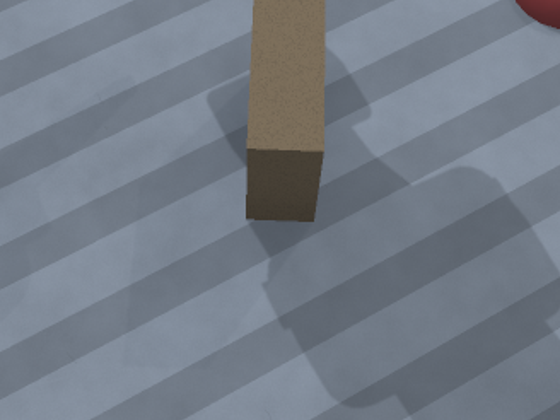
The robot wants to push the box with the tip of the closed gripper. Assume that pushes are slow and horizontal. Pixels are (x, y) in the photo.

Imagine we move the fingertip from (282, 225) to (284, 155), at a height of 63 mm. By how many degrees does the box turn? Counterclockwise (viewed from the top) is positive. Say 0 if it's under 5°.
0
